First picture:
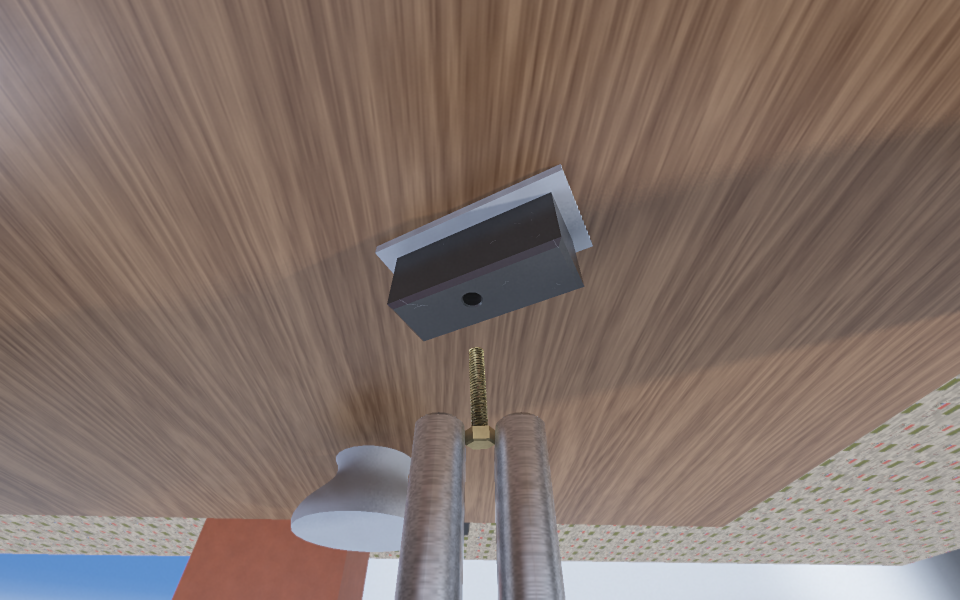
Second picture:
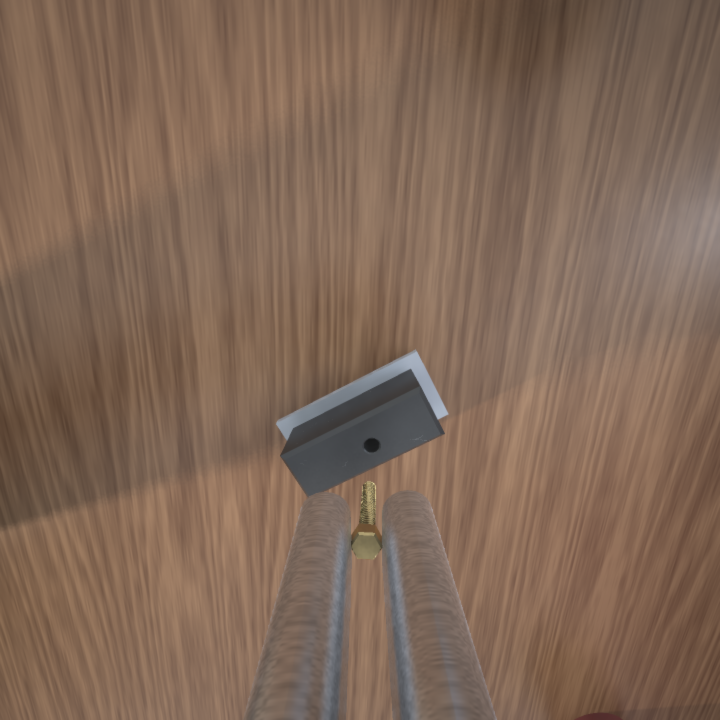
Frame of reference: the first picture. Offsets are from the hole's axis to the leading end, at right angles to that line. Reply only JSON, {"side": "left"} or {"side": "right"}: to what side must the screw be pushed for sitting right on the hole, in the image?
{"side": "left"}
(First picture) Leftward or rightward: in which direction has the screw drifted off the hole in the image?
Rightward
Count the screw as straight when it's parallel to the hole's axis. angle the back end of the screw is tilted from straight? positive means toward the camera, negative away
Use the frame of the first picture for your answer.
-7°
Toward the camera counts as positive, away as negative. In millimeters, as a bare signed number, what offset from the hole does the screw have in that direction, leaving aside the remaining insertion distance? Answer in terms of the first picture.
1.9
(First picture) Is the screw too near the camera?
Yes
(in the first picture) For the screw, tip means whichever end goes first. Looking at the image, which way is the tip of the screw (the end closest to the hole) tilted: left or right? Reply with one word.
left
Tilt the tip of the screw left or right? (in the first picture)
Right
